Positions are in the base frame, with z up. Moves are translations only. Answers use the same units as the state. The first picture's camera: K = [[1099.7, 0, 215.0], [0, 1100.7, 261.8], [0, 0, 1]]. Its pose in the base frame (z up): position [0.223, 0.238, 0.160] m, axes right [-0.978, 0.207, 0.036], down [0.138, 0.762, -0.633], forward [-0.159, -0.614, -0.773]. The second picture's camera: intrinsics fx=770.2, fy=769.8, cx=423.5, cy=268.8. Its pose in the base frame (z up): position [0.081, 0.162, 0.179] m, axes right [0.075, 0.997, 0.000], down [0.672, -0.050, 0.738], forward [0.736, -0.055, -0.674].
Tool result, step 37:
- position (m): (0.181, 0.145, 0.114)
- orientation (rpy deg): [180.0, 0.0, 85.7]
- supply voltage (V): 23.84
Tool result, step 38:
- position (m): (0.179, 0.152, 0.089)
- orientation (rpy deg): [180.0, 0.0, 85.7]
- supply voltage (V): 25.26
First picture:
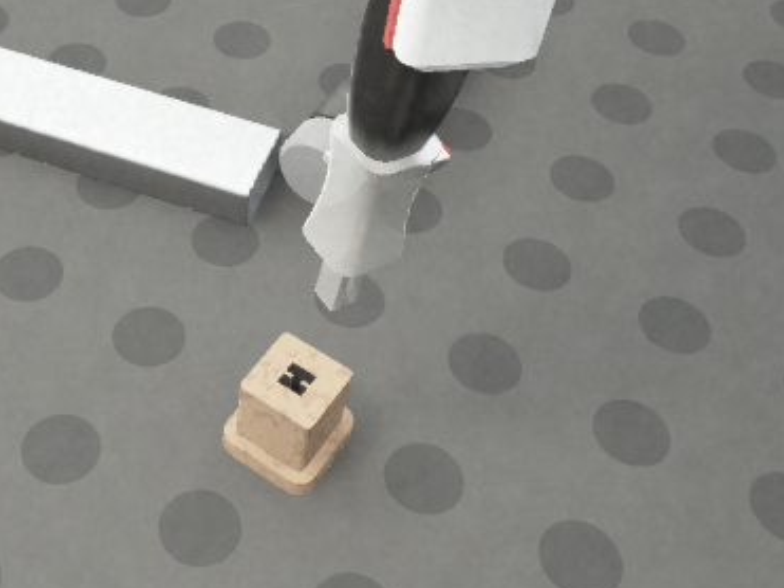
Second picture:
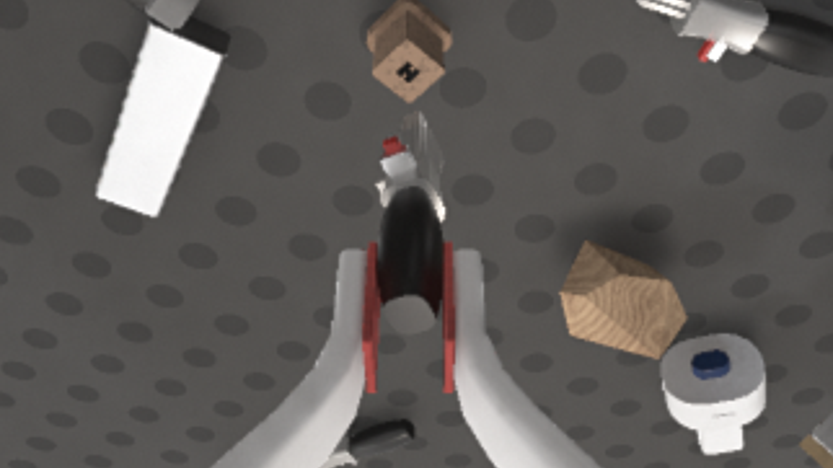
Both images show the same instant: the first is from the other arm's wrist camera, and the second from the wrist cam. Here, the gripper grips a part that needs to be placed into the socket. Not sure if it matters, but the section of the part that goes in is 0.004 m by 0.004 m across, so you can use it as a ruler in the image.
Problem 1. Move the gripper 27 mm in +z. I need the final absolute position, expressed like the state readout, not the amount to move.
(0.179, 0.152, 0.116)

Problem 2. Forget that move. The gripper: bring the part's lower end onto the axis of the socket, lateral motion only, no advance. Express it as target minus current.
(0.002, -0.002, 0.000)
